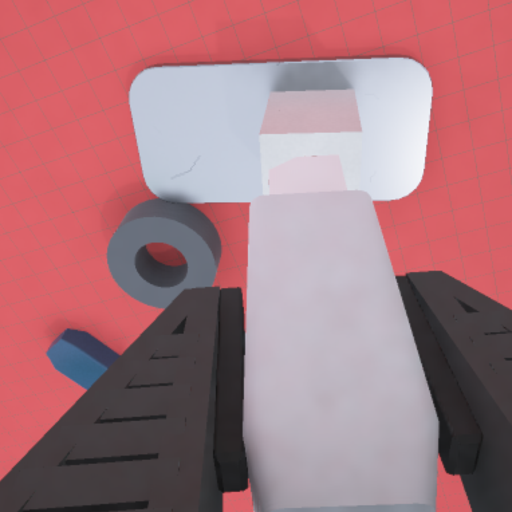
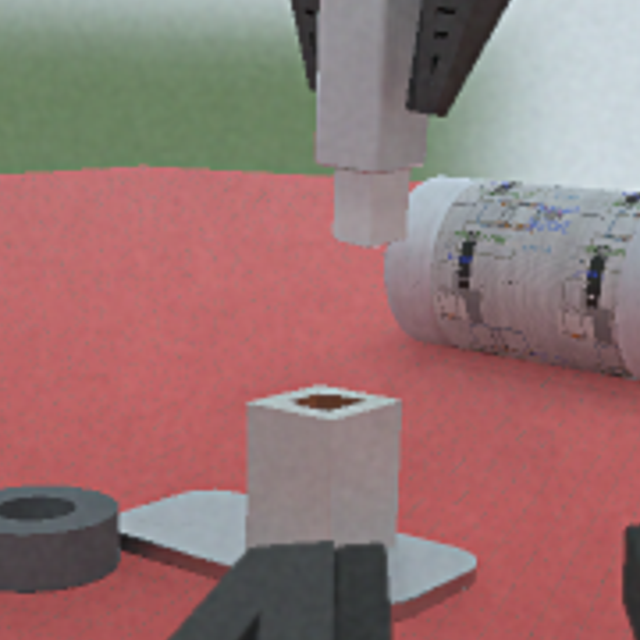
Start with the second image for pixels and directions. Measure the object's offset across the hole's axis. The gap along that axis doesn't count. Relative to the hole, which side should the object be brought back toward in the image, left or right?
Left

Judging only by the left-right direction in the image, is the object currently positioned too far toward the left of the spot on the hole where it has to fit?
No

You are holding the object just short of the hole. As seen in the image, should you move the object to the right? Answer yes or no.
No

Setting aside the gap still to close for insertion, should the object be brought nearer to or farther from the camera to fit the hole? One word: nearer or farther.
nearer

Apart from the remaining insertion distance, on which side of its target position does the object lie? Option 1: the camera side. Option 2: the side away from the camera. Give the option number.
2

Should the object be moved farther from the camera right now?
No

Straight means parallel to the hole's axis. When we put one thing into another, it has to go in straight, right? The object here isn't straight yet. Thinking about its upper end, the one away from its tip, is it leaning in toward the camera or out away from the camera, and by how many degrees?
In toward the camera, 7 degrees.
